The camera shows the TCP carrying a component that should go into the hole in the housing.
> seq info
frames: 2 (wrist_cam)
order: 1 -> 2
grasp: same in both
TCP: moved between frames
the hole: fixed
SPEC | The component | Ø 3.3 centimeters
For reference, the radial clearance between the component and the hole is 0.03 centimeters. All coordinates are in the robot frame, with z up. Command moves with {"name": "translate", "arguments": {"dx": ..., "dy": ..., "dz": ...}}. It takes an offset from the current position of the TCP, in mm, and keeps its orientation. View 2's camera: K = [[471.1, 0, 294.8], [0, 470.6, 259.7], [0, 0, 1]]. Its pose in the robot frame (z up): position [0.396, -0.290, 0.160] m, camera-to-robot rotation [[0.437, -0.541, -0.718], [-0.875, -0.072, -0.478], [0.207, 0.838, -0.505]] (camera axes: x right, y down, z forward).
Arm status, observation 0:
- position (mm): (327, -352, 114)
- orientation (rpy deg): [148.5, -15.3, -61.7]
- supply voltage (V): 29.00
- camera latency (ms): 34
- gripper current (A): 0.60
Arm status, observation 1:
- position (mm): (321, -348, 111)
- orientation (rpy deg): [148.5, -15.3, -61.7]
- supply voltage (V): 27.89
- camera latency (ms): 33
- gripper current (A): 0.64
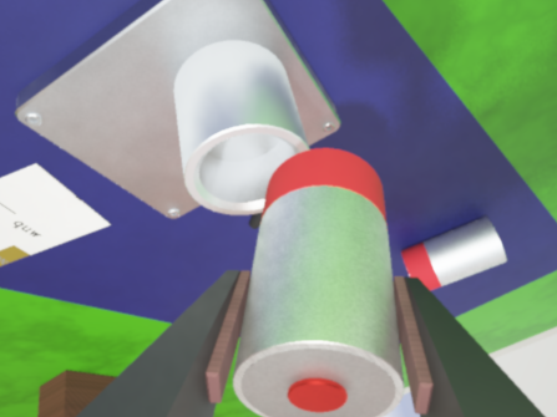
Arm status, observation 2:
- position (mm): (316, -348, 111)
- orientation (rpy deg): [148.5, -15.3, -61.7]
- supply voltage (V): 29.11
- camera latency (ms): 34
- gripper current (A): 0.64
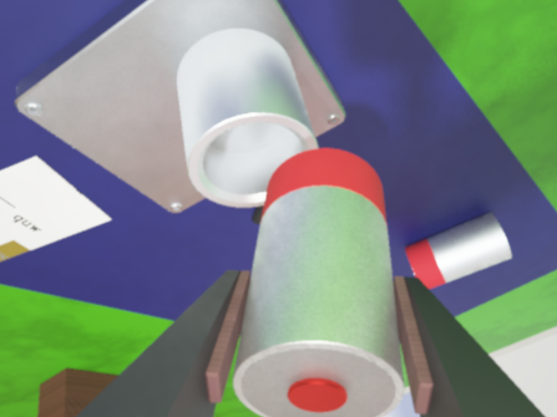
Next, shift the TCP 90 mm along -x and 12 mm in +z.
{"name": "translate", "arguments": {"dx": -90, "dy": 0, "dz": 12}}

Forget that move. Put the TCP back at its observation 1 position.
{"name": "translate", "arguments": {"dx": 5, "dy": 0, "dz": 0}}
